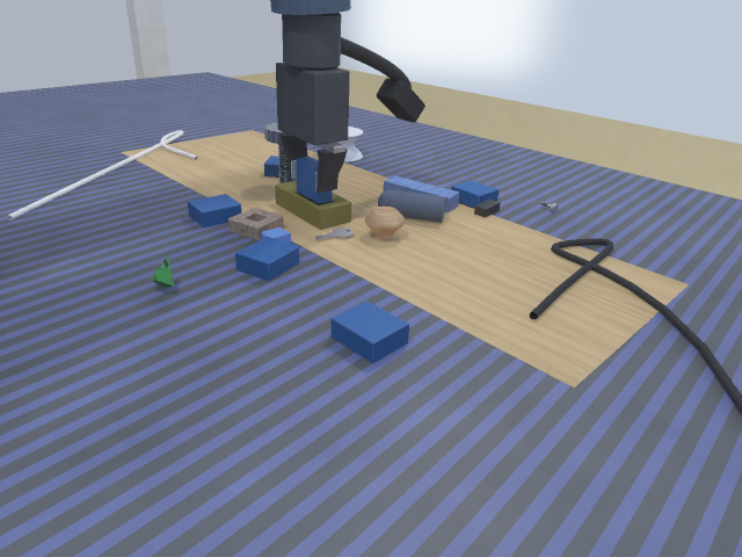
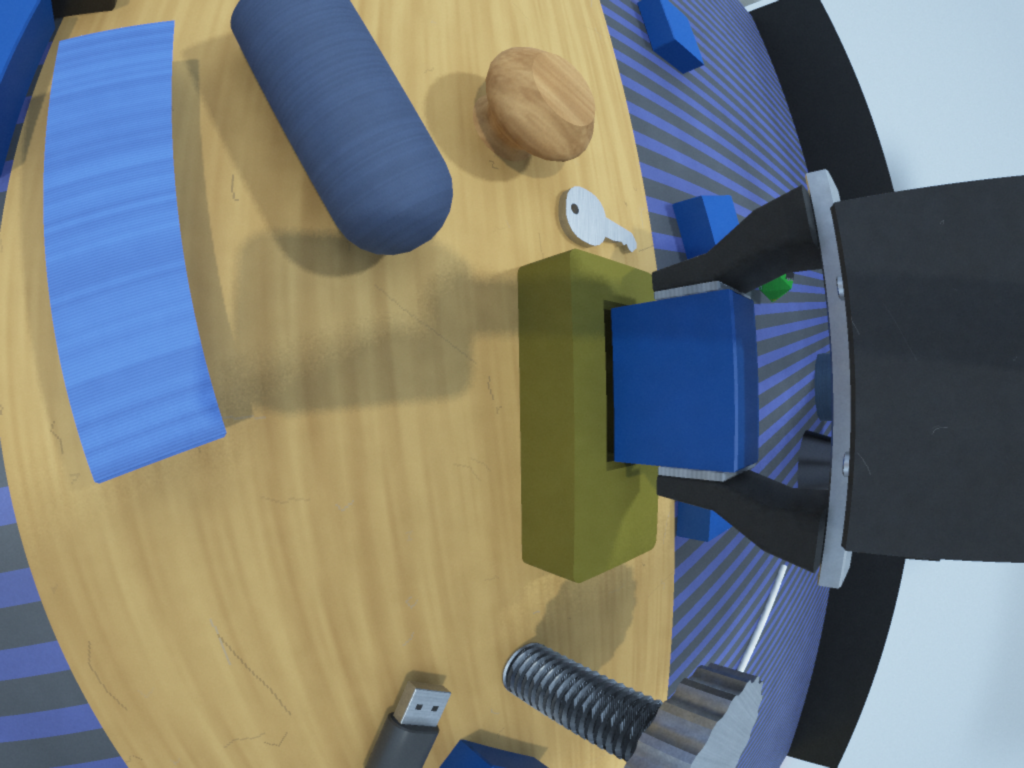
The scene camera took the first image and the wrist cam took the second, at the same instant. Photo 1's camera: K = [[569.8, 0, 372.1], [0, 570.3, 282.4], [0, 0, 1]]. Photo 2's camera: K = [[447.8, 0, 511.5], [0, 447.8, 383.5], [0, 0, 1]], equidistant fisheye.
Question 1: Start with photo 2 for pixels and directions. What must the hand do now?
It's lined up and straight, so slide it straight in.
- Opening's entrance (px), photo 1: [314, 196]
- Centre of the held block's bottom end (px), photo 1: [314, 196]
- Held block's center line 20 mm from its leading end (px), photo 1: [314, 178]
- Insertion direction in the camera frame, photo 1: [-0.05, 0.88, 0.48]
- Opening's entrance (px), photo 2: [628, 385]
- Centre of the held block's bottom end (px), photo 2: [629, 384]
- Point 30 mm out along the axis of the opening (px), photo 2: [724, 381]
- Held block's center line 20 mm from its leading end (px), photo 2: [690, 382]
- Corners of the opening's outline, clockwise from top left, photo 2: [608, 307], [642, 314], [645, 455], [611, 463]
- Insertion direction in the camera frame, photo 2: [-0.64, 0.03, 0.77]
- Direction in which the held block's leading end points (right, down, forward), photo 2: [-0.64, 0.03, 0.77]
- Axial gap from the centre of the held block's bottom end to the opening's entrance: 0.2 mm
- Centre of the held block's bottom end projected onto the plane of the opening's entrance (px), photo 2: [628, 384]
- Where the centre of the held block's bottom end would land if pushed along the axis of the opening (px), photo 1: [314, 196]
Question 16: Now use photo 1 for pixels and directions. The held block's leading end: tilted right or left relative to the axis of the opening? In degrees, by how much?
0°
